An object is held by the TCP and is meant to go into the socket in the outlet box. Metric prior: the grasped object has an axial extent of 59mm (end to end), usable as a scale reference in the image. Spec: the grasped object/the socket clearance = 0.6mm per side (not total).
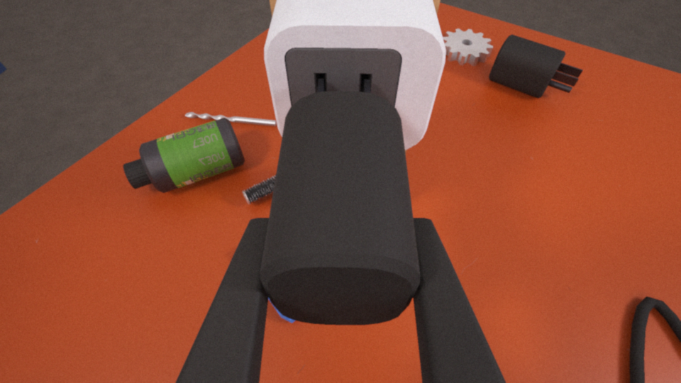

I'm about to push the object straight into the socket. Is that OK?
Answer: Yes. It's lined up and straight, so slide it straight in.
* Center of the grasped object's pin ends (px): (343, 101)
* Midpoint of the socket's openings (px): (342, 99)
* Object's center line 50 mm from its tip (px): (340, 258)
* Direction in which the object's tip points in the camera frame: [0.02, -0.80, 0.60]
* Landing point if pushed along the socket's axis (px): (343, 98)
